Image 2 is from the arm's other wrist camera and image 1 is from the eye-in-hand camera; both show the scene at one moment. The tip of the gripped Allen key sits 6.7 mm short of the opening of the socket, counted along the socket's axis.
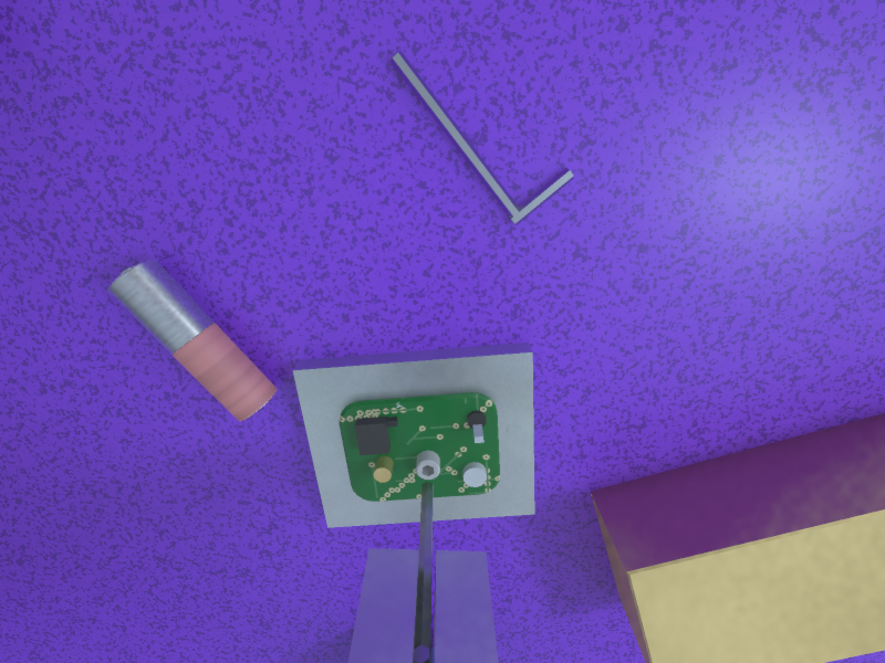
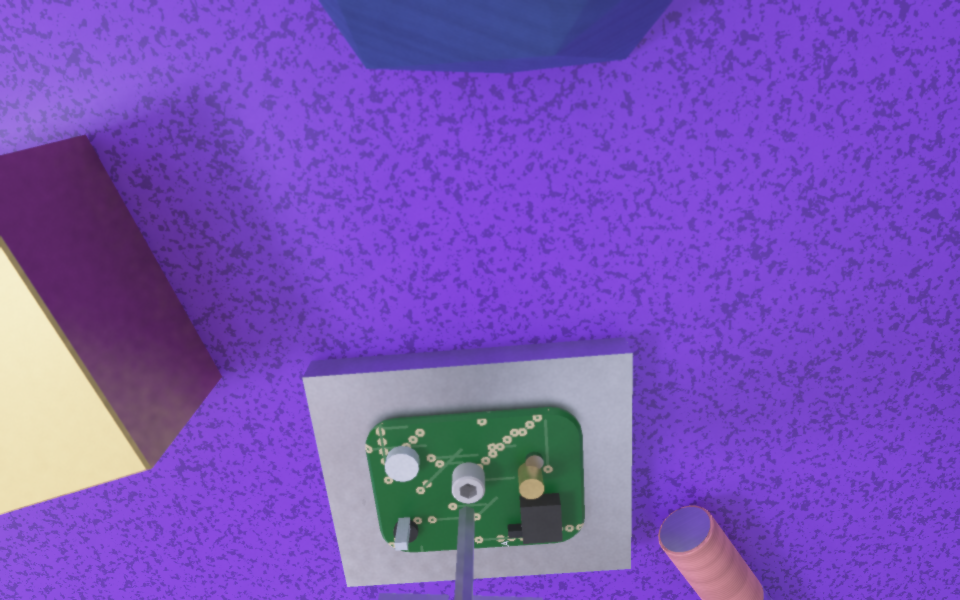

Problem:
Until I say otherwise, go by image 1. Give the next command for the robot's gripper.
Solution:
It's lined up and straight, so guide it straight in.
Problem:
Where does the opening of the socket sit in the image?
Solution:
(427, 470)
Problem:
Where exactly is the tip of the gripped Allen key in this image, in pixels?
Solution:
(427, 485)
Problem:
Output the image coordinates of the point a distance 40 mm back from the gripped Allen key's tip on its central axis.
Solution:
(423, 614)
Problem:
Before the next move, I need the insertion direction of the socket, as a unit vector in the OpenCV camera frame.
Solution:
[0.00, -0.36, 0.93]
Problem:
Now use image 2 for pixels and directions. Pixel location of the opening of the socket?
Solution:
(468, 491)
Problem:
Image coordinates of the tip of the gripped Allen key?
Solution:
(466, 512)
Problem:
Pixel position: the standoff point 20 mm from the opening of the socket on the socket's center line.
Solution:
(466, 560)
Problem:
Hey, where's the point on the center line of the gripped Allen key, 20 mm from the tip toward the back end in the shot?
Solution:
(464, 588)
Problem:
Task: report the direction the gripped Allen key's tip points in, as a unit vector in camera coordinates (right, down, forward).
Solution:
[0.01, -0.38, 0.93]
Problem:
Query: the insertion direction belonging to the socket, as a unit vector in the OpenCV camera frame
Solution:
[0.00, -0.38, 0.93]
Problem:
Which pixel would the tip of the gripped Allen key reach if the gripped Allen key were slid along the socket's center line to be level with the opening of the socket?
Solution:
(467, 490)
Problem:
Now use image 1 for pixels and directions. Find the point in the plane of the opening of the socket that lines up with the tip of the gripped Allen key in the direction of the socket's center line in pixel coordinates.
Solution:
(428, 471)
